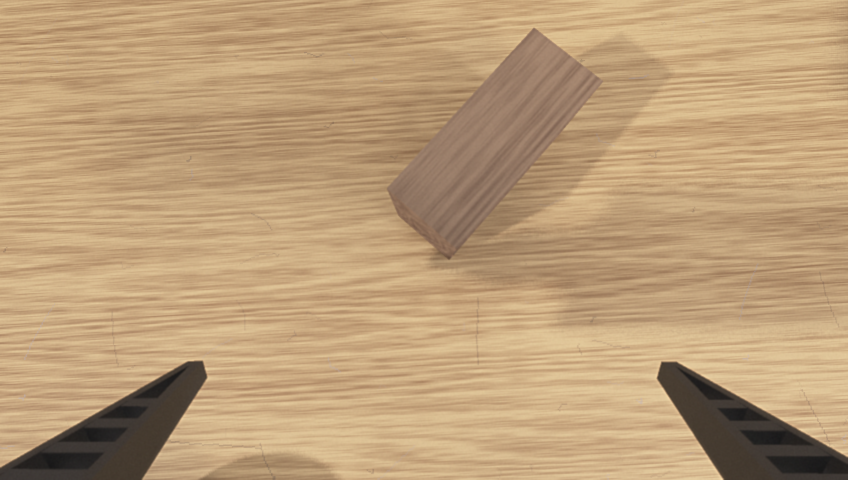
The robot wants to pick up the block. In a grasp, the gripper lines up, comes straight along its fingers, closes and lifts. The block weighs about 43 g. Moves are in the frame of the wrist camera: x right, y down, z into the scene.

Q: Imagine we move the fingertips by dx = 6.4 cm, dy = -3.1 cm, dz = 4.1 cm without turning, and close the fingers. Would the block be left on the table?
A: Yes.
